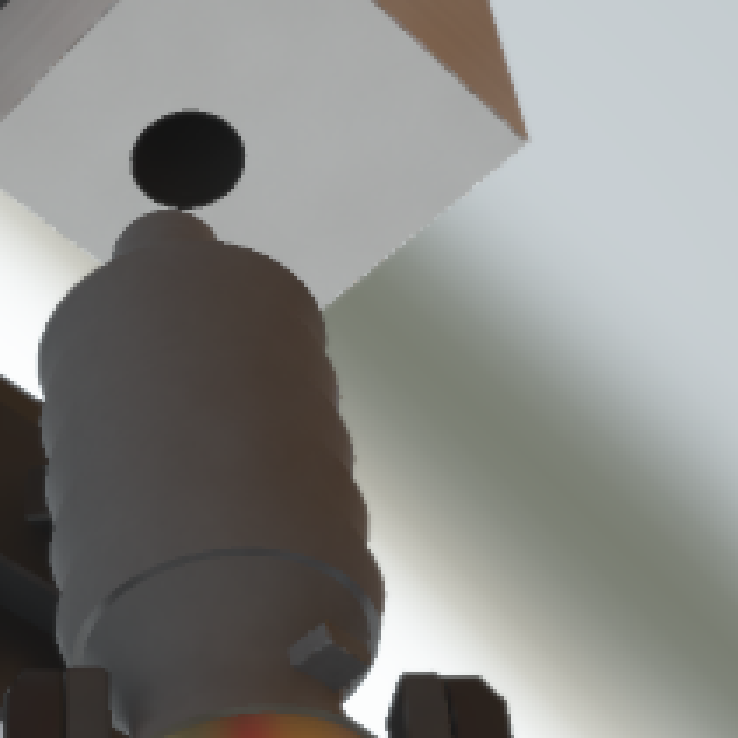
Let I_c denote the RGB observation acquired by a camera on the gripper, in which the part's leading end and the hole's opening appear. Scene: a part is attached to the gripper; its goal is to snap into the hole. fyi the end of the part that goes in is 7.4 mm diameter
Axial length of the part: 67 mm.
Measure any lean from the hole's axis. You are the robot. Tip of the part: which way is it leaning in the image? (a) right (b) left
b
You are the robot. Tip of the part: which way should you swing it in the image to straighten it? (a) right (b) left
a
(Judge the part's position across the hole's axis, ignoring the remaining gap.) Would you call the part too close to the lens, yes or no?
Yes
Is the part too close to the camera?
Yes.
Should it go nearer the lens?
No
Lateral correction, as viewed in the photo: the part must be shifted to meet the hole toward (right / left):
Right
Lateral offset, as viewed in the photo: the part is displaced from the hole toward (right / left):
Left
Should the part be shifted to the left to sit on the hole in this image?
No
